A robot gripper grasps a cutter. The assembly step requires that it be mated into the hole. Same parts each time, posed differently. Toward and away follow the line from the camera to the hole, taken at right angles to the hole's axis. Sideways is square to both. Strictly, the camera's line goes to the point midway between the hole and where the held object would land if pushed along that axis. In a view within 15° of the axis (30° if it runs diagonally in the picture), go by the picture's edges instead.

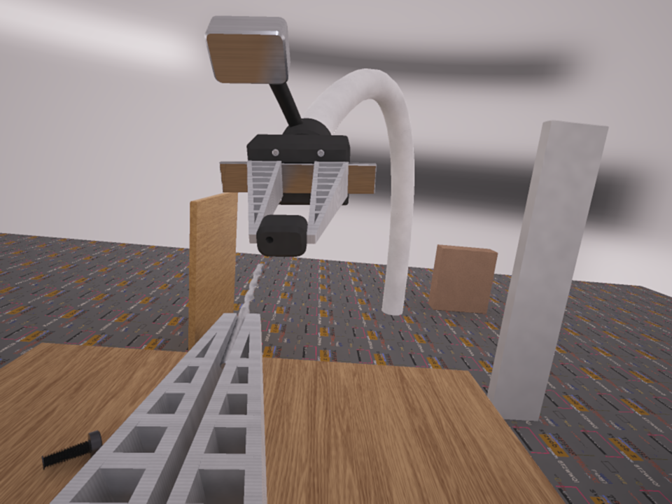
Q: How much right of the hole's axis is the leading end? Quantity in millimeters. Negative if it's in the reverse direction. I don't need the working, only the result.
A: 0.0
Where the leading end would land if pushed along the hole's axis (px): (269, 239)
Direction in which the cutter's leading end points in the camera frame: [-0.01, -0.45, 0.89]
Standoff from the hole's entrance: 25.5 mm

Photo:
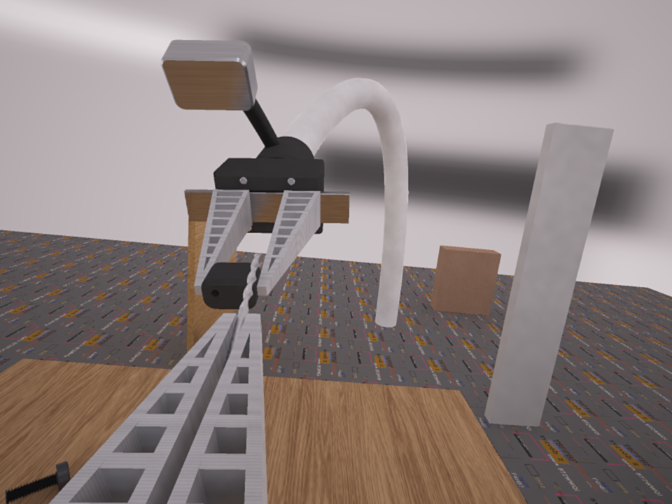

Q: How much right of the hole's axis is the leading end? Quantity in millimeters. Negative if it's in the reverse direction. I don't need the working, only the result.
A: 9.7
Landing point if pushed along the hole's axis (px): (258, 252)
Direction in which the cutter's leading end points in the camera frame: [-0.02, -0.58, 0.82]
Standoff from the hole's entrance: 2.0 mm

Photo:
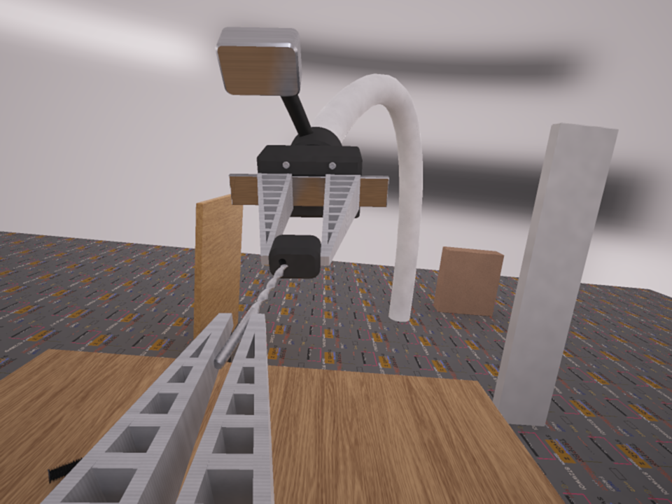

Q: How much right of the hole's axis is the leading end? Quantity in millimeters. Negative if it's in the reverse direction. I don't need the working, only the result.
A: 1.4
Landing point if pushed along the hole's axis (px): (288, 249)
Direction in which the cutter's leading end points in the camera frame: [0.20, -0.44, 0.87]
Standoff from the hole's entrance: 16.4 mm

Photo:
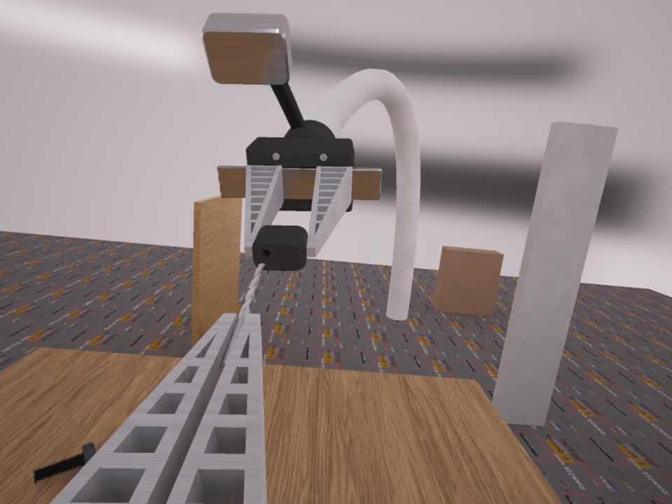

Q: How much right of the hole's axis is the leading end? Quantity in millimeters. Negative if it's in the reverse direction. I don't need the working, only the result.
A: 0.0
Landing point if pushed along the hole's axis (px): (266, 253)
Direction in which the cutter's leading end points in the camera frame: [0.00, -0.46, 0.89]
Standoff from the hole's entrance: 11.0 mm

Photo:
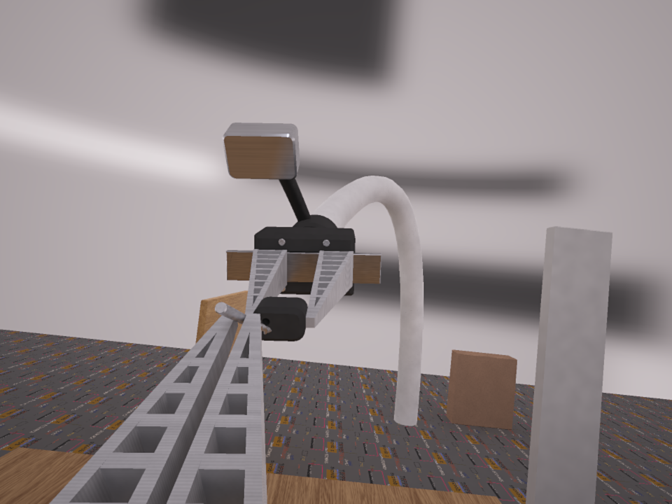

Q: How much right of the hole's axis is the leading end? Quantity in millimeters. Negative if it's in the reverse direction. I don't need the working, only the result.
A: 2.5
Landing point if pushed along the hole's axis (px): (272, 322)
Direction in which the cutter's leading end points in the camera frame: [0.05, 0.31, 0.95]
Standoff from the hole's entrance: 10.4 mm

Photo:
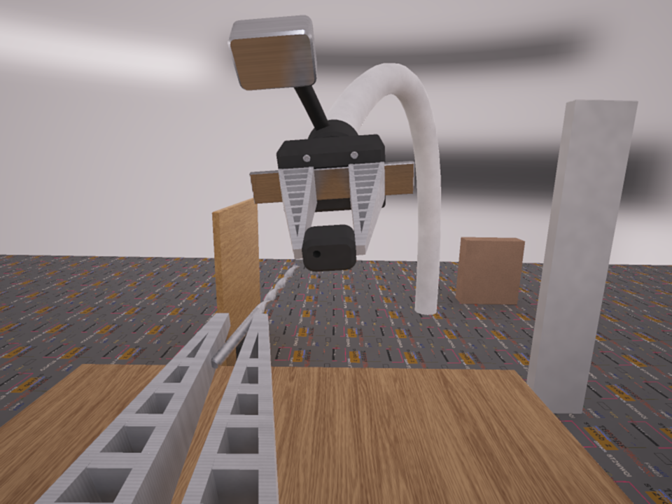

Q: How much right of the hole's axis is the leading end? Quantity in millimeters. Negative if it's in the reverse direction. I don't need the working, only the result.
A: -7.9
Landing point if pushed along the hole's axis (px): (299, 253)
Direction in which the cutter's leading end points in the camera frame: [0.31, -0.44, 0.84]
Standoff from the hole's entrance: 11.8 mm

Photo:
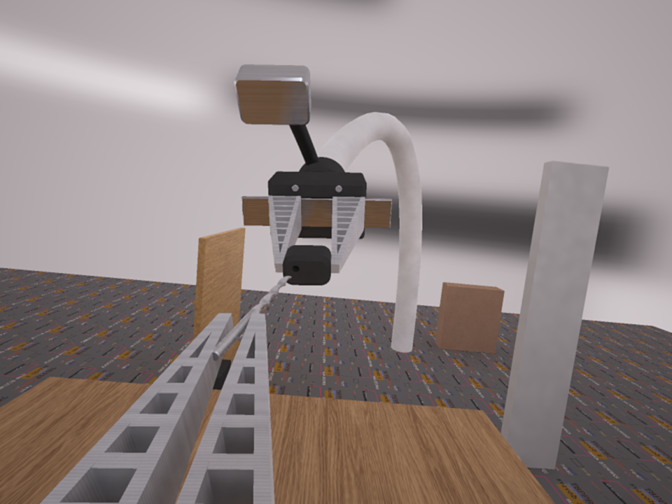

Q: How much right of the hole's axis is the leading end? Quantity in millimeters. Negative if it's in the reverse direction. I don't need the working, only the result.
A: -2.5
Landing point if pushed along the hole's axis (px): (294, 254)
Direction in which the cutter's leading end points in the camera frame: [0.23, -0.31, 0.92]
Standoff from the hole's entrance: 26.9 mm

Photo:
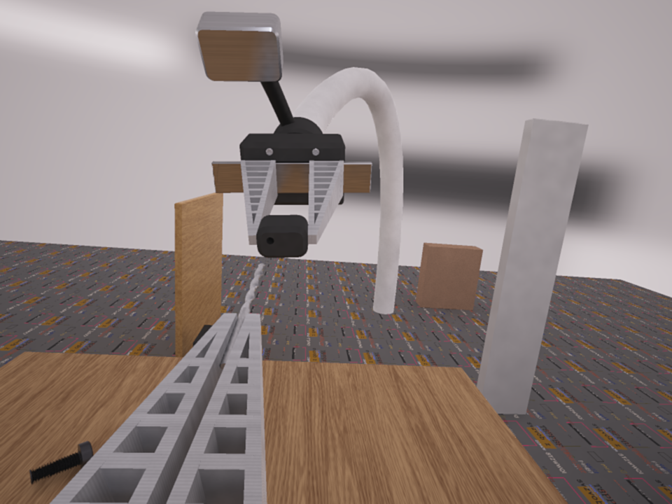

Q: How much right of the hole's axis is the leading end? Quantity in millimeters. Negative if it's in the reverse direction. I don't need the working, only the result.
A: -1.0
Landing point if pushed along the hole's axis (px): (267, 243)
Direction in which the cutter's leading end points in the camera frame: [0.00, -0.46, 0.89]
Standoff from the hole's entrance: 21.1 mm
